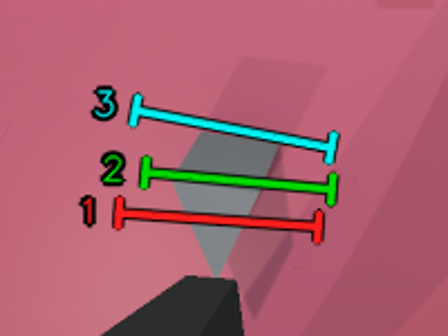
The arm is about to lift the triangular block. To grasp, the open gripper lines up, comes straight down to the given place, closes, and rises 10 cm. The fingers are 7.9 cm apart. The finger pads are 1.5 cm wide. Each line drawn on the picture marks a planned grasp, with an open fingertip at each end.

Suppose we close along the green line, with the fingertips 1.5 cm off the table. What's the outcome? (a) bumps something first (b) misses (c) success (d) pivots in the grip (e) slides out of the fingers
c
